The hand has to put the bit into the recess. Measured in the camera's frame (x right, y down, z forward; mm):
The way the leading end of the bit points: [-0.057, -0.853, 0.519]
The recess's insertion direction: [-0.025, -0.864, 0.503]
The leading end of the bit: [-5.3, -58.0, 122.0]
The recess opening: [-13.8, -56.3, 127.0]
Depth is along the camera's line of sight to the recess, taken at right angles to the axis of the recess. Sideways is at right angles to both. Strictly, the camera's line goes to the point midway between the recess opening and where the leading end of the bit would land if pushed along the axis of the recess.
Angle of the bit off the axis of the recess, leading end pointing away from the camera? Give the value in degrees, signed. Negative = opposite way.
1

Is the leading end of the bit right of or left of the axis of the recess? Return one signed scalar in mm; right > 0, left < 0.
8

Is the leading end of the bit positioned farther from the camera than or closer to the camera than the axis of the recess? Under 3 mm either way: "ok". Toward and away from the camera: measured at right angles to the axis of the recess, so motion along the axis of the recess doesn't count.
Closer

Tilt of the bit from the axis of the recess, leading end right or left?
Left
